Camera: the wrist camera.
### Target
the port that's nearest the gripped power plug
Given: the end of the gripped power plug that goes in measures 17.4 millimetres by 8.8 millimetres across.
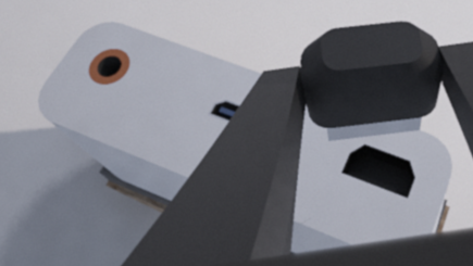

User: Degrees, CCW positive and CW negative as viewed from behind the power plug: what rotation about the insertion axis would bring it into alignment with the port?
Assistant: -29°

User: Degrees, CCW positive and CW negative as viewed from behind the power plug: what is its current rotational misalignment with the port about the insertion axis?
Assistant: 29°

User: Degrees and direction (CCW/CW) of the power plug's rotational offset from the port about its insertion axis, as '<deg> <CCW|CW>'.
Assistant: 29 CCW

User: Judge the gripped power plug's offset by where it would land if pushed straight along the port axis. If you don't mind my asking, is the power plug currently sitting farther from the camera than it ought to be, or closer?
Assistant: closer

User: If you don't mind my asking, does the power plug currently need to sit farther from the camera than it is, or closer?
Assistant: farther

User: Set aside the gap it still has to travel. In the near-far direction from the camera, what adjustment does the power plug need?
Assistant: Move it farther from the camera.

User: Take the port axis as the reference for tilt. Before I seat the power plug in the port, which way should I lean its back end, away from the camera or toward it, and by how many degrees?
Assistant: Toward the camera, by 2 degrees.

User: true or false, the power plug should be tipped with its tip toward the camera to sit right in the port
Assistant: false

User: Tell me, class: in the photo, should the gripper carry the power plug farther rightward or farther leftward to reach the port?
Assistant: It should carry it farther rightward.

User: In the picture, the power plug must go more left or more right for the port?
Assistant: More right
